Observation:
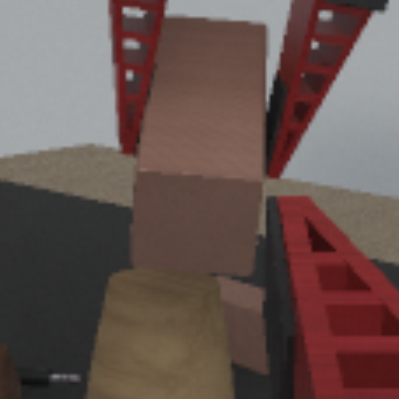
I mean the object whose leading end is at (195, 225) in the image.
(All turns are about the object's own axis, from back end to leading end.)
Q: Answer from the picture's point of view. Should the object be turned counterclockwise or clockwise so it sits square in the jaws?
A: clockwise
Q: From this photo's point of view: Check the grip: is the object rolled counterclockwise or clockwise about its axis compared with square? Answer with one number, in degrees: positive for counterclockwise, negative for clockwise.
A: +10
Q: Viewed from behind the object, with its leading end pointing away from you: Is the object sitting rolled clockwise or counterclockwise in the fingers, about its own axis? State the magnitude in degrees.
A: clockwise, 10 degrees
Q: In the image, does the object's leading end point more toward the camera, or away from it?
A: toward
